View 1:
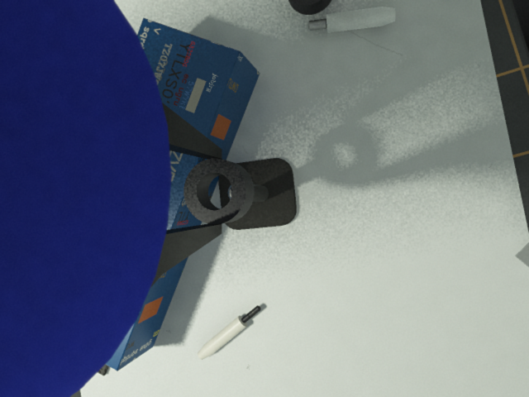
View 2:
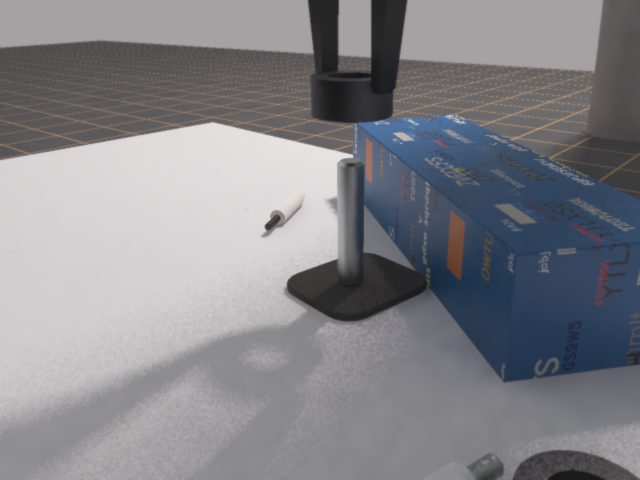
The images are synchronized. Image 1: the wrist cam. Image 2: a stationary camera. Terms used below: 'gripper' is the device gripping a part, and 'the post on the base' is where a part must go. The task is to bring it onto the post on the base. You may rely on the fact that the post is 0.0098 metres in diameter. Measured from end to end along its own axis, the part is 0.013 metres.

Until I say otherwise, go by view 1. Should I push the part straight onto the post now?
Yes. It's lined up and straight, so slide it straight on.
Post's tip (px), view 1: x=236, y=192
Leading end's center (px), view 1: x=224, y=191
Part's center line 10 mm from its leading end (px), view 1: x=216, y=191
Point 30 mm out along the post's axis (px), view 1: x=214, y=191
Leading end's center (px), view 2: x=351, y=114
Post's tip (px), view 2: x=350, y=160
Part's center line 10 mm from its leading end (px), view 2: x=351, y=85
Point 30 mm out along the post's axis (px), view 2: x=350, y=73
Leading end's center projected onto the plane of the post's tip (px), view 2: x=351, y=160
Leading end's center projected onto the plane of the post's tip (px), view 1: x=235, y=192
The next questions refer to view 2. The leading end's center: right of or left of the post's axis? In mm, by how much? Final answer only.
Right, 0.3 mm
